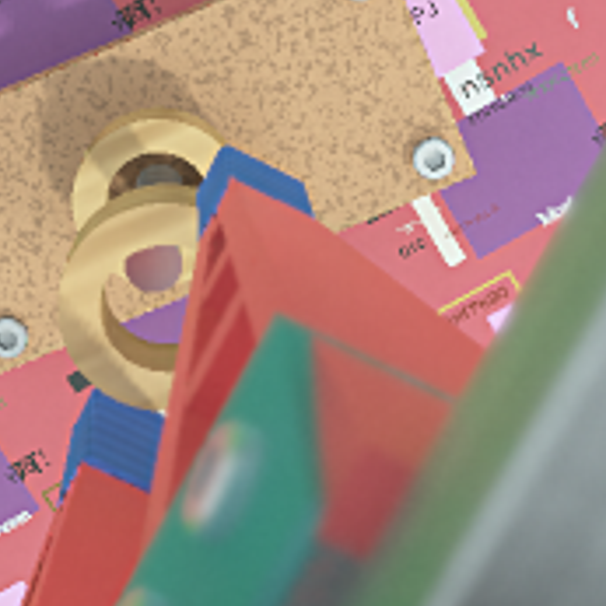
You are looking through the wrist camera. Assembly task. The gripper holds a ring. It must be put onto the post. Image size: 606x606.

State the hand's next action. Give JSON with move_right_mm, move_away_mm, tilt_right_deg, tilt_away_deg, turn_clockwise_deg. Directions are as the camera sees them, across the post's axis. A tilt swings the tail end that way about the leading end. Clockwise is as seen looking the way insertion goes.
{"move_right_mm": -1.9, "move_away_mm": -0.9, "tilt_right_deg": 0, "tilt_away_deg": 0, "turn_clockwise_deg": 0}
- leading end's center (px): [167, 283]
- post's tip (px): [153, 264]
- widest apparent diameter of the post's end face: 59 px
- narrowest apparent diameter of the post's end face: 56 px
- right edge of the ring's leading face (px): [270, 289]
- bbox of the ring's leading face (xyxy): [64, 183, 270, 381]
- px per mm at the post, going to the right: 7.7
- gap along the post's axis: 4.2 mm
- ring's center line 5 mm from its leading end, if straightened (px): [166, 297]
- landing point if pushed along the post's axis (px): [167, 272]
